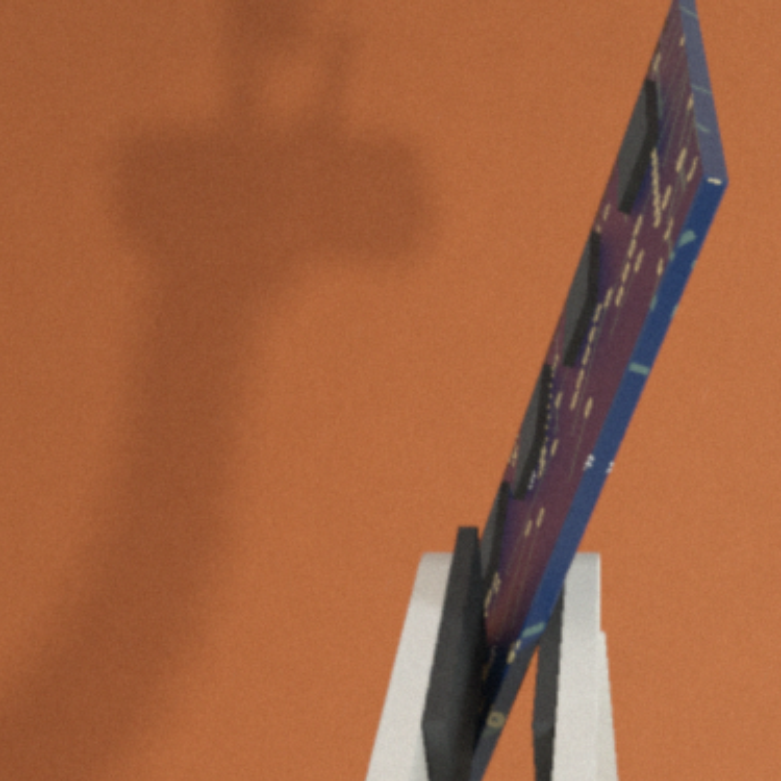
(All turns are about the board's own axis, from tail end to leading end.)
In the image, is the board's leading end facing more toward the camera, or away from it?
away
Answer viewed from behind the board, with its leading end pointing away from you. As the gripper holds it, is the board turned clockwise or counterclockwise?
clockwise
